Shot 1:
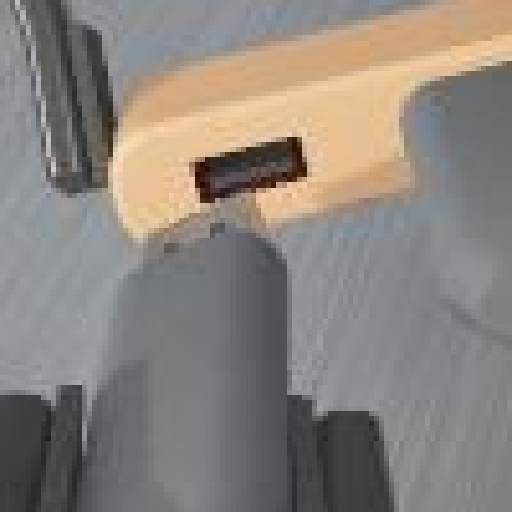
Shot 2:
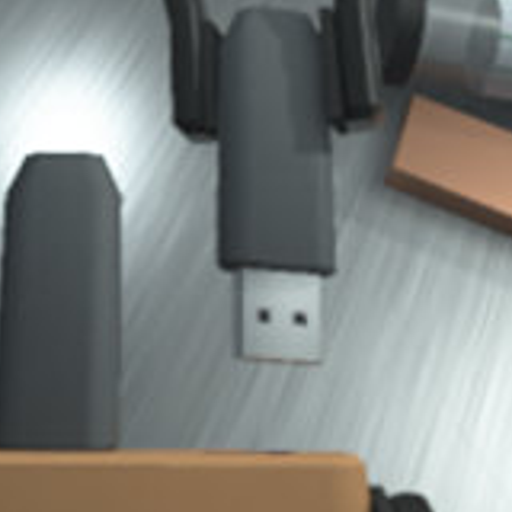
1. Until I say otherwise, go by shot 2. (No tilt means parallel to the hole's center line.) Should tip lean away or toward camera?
away
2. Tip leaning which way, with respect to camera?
Toward the camera.
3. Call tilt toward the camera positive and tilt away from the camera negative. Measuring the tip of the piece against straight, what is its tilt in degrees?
+2°
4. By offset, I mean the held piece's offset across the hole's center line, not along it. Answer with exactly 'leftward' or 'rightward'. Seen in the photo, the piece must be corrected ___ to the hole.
leftward
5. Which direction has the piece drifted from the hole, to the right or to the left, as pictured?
It has drifted to the right.
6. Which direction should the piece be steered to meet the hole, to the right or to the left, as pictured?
It should be steered to the left.
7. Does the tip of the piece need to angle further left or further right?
Further right
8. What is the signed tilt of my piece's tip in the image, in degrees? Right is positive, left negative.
-2°
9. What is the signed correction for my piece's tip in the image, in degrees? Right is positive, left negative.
2°
